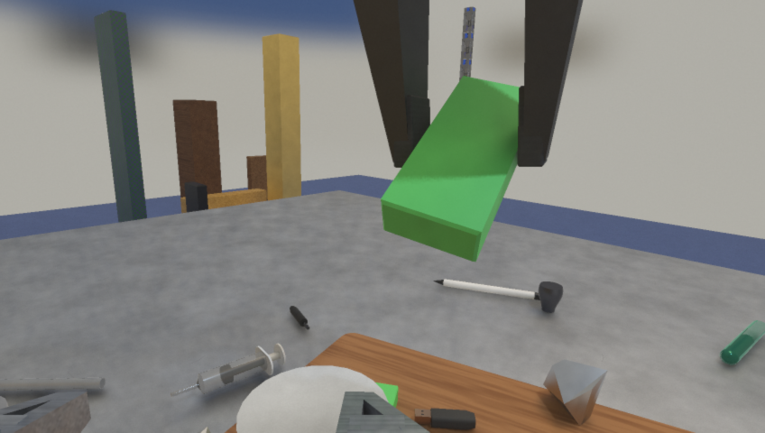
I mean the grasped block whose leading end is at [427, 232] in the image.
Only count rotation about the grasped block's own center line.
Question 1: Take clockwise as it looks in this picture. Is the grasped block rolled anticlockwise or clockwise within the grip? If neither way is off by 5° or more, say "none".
Clockwise
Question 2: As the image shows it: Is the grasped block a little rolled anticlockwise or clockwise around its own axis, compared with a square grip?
Clockwise
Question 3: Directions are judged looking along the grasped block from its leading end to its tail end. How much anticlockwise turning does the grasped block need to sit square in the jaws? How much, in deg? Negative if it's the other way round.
13
